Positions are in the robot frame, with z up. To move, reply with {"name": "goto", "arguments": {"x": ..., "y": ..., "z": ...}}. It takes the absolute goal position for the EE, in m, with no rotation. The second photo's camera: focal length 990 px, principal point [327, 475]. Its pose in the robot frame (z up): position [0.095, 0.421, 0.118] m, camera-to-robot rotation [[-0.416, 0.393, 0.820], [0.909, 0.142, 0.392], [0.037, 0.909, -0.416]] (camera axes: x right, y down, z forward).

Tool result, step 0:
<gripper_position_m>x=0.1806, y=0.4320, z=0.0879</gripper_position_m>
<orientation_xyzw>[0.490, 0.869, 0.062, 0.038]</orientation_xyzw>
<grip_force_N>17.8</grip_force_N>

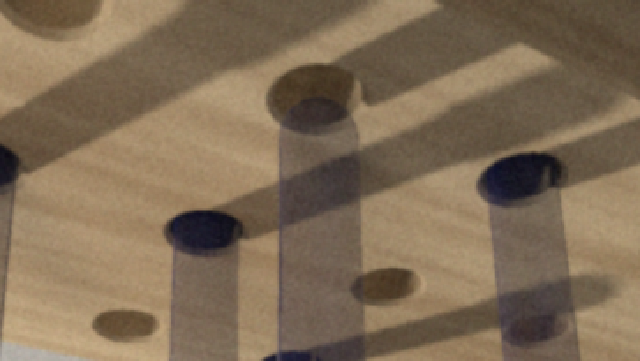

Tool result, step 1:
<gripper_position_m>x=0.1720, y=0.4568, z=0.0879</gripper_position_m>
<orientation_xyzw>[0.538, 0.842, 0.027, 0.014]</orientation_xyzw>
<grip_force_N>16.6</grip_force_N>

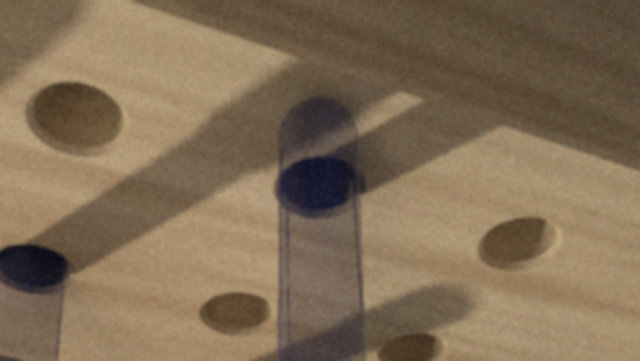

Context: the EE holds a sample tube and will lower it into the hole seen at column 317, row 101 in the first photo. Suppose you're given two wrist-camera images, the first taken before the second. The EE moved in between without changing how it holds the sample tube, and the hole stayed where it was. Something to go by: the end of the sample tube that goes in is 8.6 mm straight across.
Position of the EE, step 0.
x=0.1806, y=0.4320, z=0.0879
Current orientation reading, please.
[0.538, 0.842, 0.027, 0.014]
